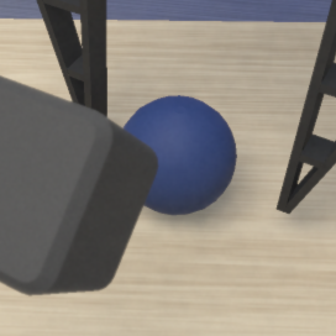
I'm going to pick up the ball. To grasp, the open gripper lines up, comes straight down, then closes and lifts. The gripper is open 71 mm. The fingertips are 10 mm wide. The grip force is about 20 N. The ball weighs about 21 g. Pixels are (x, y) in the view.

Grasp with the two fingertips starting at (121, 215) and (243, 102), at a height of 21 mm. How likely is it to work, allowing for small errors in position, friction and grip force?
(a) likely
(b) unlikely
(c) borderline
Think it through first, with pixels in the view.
Way in: clear.
The fingers overlap it by 20 mm from their tips.
Width at the pads: 39 mm
Once gripped, the pads press on it head-on.
Weight: about 21 g
Center of mass: (175, 155), 3 mm horizontally from the middle of where it's gripped
The pads can hold that.
Answer: a
